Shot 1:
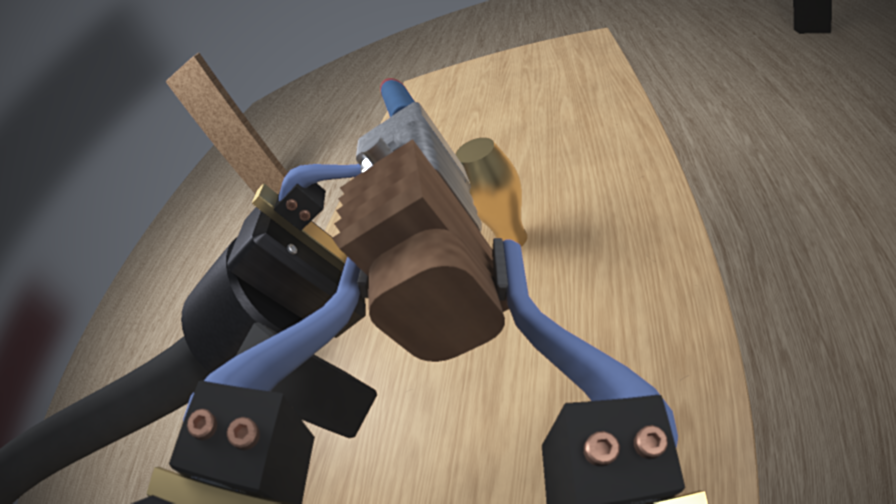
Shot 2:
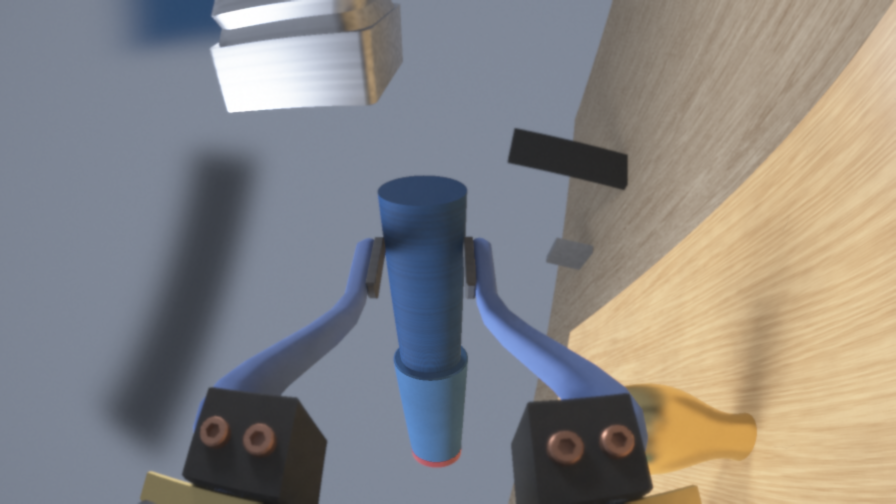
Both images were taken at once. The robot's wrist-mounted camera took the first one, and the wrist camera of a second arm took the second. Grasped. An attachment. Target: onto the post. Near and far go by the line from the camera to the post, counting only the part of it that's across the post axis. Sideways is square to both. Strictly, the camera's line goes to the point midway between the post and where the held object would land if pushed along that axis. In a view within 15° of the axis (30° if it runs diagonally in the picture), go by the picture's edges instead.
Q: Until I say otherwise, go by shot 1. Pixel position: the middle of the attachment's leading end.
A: (412, 154)
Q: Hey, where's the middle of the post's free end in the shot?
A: (432, 167)
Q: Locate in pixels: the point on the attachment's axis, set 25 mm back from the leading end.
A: (418, 191)
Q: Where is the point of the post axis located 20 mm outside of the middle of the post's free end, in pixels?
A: (443, 187)
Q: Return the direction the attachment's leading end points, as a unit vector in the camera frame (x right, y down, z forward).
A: [-0.15, -0.63, 0.76]
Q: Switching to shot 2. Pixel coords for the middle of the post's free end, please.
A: (422, 189)
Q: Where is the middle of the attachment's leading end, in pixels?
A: (317, 82)
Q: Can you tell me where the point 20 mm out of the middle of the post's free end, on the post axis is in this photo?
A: (419, 106)
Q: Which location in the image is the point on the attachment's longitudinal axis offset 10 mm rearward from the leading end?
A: (310, 36)
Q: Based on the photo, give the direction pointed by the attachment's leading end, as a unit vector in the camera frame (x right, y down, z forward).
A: [0.00, 0.69, 0.73]
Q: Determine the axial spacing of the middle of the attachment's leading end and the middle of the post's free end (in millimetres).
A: 26.2 mm
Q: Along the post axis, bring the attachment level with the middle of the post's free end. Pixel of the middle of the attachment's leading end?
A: (334, 189)
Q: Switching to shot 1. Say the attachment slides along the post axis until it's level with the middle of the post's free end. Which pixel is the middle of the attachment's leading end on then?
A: (402, 132)
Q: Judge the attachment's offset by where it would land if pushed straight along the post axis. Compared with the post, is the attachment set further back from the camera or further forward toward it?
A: Further forward
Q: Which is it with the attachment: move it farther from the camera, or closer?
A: Move it farther from the camera, 20.3 mm.
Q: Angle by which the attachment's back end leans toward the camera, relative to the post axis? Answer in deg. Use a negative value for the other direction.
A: -2
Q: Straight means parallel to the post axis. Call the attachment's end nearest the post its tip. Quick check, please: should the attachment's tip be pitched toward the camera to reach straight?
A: No
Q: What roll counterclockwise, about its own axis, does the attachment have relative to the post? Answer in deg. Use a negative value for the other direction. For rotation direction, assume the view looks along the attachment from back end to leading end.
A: -7
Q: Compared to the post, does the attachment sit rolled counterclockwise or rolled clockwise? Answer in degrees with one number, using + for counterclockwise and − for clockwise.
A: -7
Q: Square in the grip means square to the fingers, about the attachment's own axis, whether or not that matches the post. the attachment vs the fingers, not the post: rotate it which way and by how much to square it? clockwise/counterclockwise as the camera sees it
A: clockwise, 30°
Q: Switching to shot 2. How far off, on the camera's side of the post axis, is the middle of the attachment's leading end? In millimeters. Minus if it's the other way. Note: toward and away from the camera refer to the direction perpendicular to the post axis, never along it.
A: -5.2
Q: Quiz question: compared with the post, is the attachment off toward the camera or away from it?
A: Away from it
